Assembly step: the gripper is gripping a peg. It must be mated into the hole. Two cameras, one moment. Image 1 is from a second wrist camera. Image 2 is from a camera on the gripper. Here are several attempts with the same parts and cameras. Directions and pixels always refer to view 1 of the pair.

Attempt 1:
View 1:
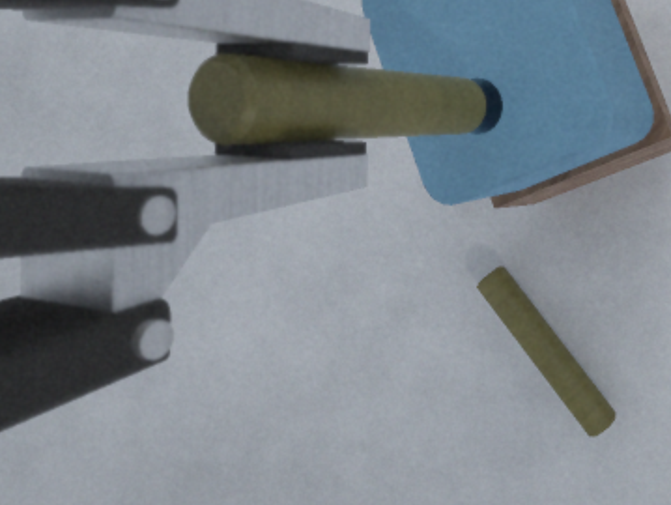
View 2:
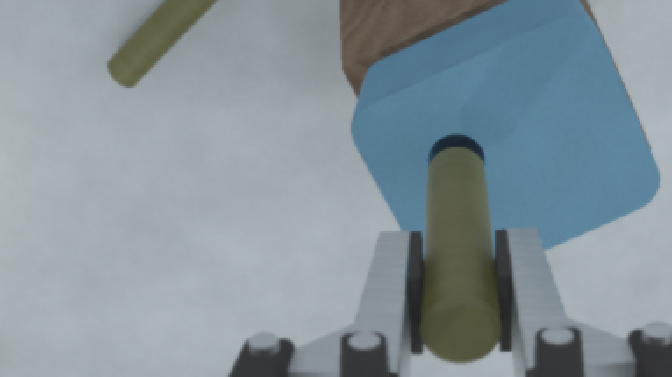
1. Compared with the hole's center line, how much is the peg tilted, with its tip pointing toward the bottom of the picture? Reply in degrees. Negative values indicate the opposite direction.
0

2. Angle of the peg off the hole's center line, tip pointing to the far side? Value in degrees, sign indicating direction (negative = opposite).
0

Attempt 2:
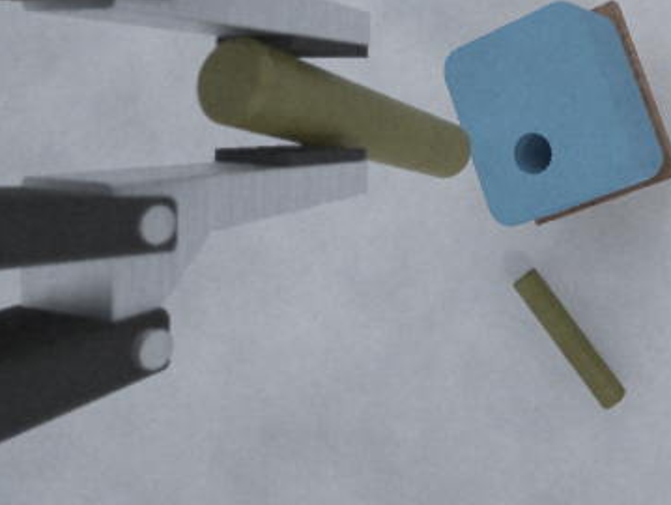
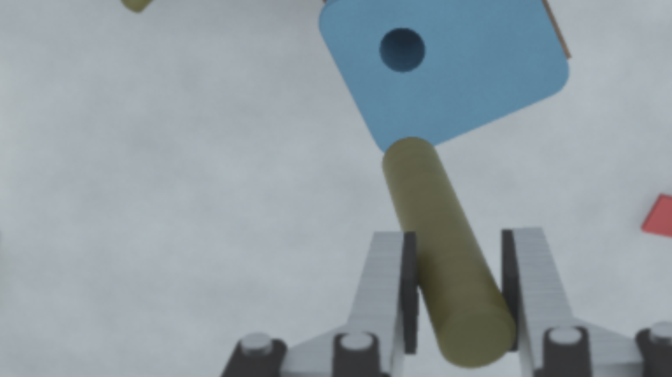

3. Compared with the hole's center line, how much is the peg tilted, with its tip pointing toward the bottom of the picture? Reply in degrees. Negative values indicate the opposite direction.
10

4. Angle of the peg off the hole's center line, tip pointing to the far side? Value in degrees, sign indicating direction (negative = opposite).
6

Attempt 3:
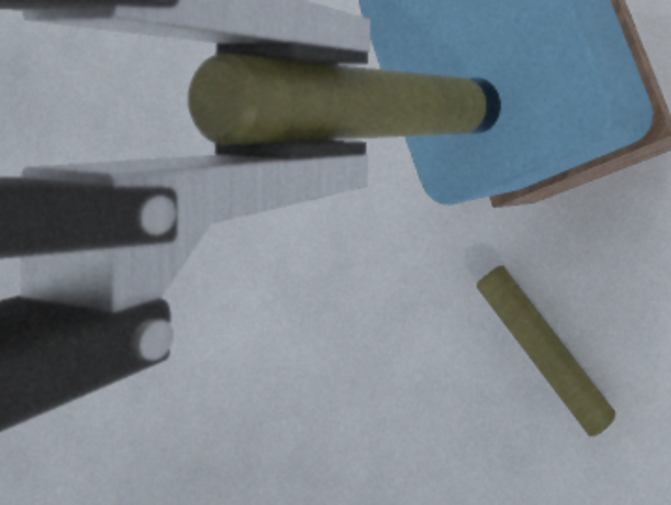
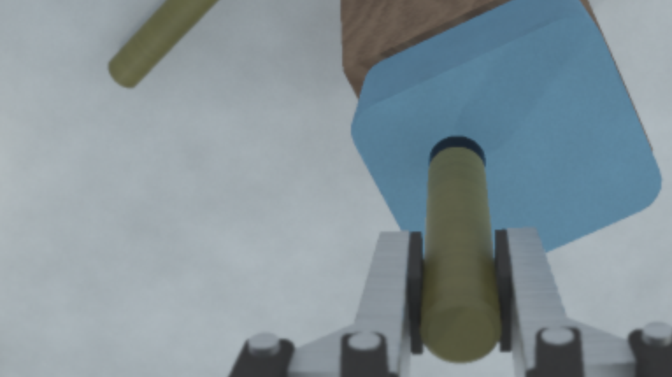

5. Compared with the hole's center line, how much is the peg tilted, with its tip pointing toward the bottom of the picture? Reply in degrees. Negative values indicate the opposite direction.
0

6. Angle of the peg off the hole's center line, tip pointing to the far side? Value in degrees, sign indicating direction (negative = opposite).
0

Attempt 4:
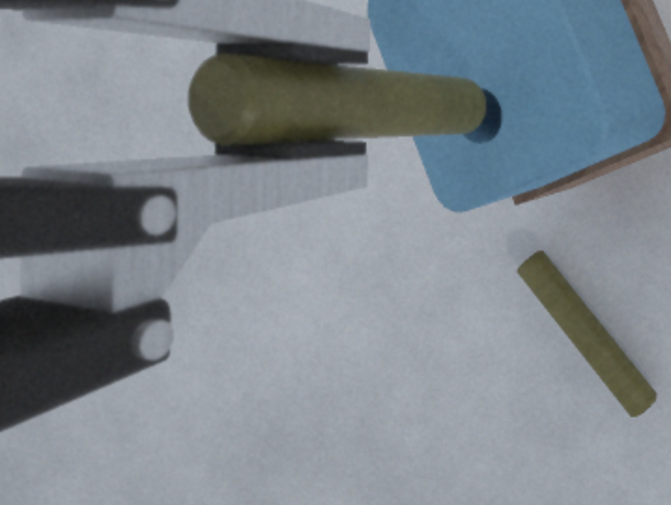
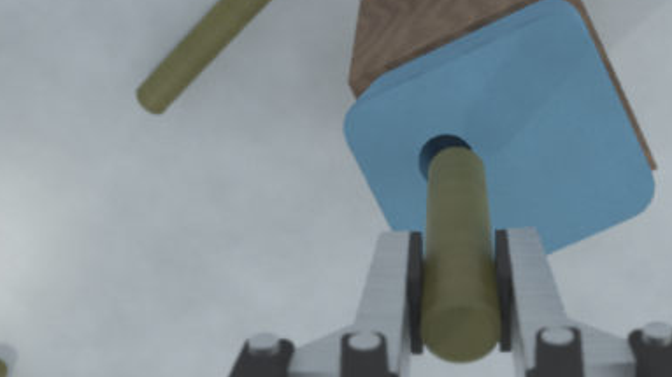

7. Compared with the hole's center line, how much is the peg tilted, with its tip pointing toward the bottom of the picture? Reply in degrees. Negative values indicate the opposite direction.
4

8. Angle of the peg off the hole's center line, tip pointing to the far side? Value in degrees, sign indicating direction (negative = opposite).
7
